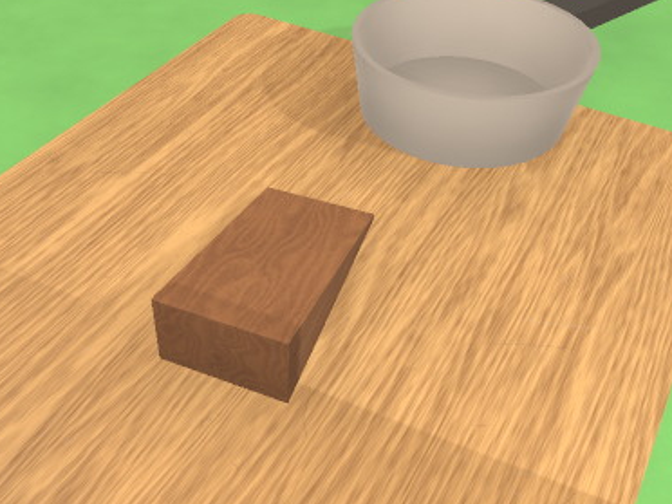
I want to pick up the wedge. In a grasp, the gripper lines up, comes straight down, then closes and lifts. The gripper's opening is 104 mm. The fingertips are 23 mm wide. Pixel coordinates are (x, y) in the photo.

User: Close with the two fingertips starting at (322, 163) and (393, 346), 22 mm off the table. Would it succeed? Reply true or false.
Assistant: false
